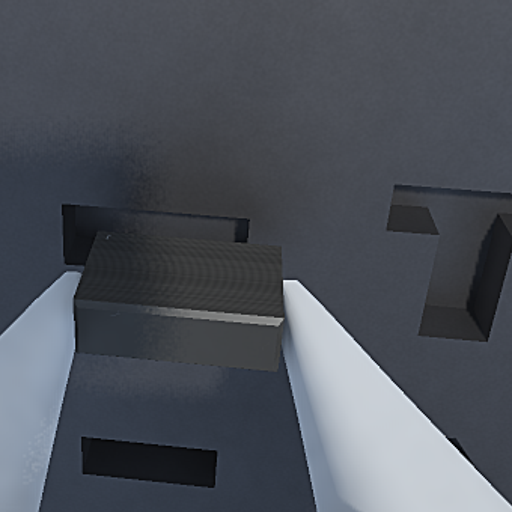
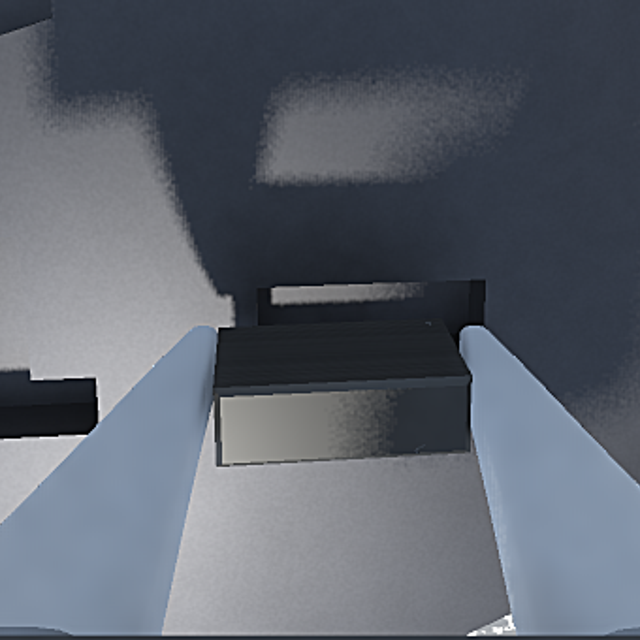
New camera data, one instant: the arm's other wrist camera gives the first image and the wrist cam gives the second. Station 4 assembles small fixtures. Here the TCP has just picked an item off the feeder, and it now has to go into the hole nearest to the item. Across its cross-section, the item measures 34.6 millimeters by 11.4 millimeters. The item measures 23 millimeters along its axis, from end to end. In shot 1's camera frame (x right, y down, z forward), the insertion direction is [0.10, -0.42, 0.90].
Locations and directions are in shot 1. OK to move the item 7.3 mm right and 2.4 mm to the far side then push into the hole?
No. That move goes the wrong way. Move the item 7.3 mm left and 2.4 mm to the far side. Then slide it straight in.
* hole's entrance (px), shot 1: x=154, y=242
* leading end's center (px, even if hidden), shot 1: x=188, y=260
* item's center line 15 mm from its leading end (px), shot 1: x=180, y=310
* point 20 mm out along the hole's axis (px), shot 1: x=139, y=302
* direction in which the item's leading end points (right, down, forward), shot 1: [0.10, -0.44, 0.89]
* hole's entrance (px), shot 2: x=372, y=325
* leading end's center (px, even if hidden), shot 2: x=330, y=354
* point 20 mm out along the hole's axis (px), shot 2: x=390, y=381
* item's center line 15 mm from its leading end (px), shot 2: x=339, y=398
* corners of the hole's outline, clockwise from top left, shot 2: x=256, y=288, x=486, y=279, x=483, y=360, x=259, y=370
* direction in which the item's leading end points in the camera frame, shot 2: [-0.09, -0.22, 0.97]
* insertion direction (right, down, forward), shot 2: [-0.09, -0.24, 0.97]
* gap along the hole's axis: 7.6 mm
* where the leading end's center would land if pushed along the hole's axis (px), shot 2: x=326, y=334
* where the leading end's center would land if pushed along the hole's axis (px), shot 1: x=191, y=239
